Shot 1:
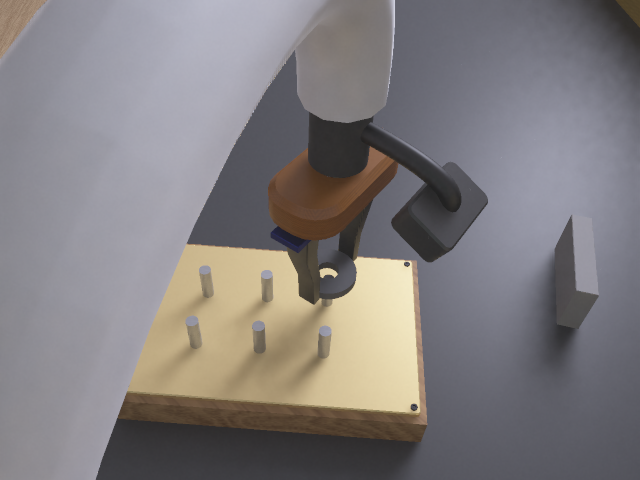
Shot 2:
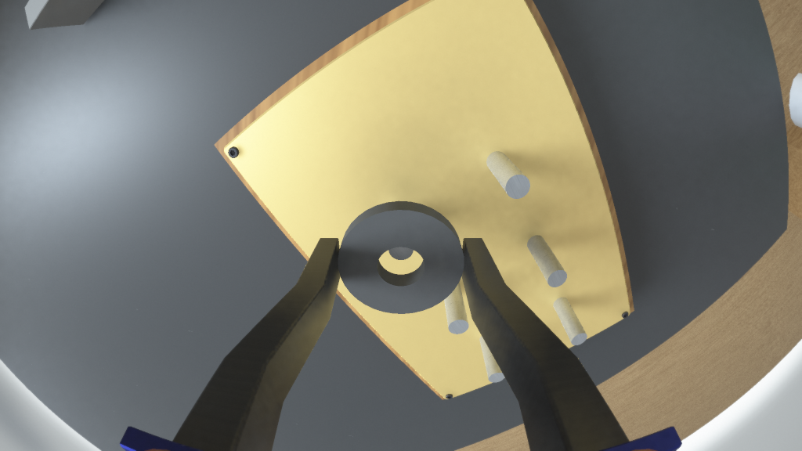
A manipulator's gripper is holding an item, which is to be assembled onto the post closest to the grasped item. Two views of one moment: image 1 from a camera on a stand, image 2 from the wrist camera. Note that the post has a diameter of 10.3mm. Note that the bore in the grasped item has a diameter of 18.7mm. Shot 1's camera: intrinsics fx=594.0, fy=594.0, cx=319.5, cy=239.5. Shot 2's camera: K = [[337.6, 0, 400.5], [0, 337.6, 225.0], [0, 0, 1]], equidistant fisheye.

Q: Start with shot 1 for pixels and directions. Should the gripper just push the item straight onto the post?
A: Yes. It's lined up and straight, so push it straight on.
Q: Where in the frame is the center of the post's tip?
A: (328, 279)
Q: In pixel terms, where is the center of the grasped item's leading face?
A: (327, 276)
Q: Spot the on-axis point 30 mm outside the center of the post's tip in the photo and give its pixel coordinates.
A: (330, 256)
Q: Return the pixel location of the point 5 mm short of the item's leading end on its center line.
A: (327, 272)
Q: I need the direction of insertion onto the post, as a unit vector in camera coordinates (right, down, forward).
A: [-0.04, 0.68, 0.73]
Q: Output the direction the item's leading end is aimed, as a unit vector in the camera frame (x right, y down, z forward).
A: [-0.04, 0.68, 0.73]
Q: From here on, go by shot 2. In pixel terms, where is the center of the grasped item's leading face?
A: (401, 256)
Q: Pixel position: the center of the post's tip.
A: (401, 249)
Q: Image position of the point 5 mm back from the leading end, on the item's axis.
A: (401, 263)
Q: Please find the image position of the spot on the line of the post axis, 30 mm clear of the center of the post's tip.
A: (400, 296)
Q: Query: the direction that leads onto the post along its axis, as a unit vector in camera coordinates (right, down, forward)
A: [0.00, -0.47, 0.88]
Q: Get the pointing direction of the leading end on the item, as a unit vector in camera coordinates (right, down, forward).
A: [0.00, -0.47, 0.88]
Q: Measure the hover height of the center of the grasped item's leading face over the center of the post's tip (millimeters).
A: 2.1
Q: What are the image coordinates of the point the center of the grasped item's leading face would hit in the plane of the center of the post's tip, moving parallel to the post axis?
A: (401, 253)
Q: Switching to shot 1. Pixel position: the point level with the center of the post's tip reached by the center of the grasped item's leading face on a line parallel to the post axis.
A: (327, 278)
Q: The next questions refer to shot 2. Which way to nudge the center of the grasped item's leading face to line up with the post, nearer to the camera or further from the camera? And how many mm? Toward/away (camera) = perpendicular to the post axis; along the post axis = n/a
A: 1.8 mm nearer
